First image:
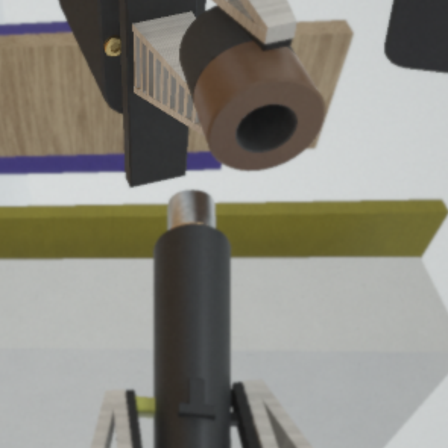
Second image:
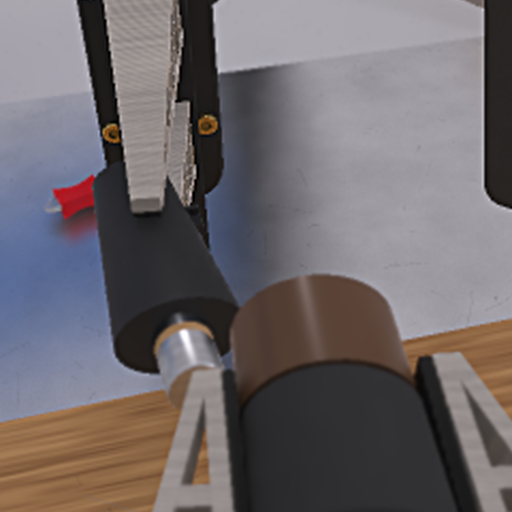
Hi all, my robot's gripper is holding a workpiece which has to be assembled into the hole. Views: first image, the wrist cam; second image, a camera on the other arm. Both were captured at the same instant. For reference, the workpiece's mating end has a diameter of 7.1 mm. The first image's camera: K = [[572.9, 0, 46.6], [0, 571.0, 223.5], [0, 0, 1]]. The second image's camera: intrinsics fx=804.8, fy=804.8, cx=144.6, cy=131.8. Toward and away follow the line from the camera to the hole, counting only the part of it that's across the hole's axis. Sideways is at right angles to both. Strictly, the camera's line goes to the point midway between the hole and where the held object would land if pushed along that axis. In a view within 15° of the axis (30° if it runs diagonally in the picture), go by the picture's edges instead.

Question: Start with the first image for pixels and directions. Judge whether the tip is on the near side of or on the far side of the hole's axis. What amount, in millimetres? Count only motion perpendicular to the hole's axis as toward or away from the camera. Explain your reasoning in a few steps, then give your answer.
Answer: The first image: tip at (191, 202), hole at (266, 129)
The second image: tip at (198, 389), hole at (311, 328)
Let g be the gap along the axis, d the offset away from the first image's camera, and s the offset to the right in the first image
s ≈ -13.4 mm
In the first image it looks 5.5 mm out along the axis: 0.66 g + 0.74 d + 0.09 s = 5.5
In the second image it looks -13.4 mm across the axis (right is positive): -0.88 d + 0.47 s = -13.4
Solving: g = 1.1 mm, d = 8.1 mm
=> 8.1 mm to the far side
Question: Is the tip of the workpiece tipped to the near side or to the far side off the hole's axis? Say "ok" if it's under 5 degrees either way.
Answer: Near side
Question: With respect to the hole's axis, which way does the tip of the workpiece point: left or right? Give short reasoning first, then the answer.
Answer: Tip at (191, 202)
30 mm back along its center line: (191, 392)
If it were straight, that would be at (238, 373)
The difference has a component of 54.7 px left
At about 8.11 px/mm, that's 54.7 / 8.11 = 6.7 mm
Its tail end leans asin(6.7 / 30) = 13° that way, so its tip points right
=> Right
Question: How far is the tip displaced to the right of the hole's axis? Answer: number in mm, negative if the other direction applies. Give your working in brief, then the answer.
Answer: Tip at (191, 202), hole at (266, 129)
Gap along the axis ≈ 1.0 mm
Pushed straight in, it lands at (190, 197)
Its miss has a component of 94.4 px left
Scale that way ≈ 7.02 px/mm
Offset = 94.4 / 7.02 = 13.4 mm
=> -13.4
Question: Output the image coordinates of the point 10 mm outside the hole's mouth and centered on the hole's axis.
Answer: (287, 175)
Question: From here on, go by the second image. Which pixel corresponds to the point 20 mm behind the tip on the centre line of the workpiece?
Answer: (163, 284)
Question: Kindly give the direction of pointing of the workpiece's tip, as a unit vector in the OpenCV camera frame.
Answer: [0.17, 0.41, -0.90]
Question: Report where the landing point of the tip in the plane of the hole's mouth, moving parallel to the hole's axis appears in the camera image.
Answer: (199, 397)
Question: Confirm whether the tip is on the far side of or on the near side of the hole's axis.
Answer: Far side
